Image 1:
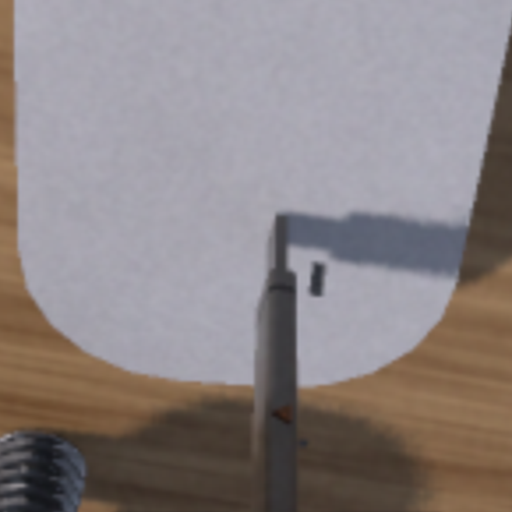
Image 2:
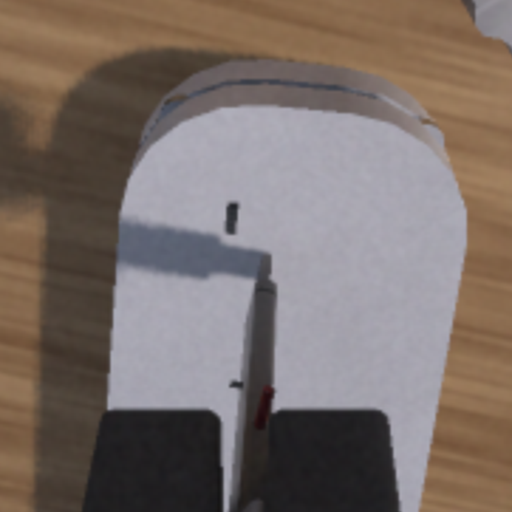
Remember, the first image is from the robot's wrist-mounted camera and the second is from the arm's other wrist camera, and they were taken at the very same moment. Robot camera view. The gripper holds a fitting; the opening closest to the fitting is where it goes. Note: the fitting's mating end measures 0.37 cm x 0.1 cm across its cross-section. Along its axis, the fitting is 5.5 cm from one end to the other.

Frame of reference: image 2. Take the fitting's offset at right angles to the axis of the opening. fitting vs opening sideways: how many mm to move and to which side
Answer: 3.9 mm, left
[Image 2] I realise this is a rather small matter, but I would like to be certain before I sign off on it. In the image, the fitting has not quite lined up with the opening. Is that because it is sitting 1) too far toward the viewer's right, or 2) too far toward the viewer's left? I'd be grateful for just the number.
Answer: 1
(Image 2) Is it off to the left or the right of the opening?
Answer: right
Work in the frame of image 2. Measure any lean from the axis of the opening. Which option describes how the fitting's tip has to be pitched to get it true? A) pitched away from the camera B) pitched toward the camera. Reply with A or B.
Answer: B
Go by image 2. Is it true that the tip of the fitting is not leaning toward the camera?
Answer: Yes
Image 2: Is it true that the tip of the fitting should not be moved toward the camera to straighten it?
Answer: No
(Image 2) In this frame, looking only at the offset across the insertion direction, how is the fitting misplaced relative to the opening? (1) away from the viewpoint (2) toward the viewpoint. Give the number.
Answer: 1
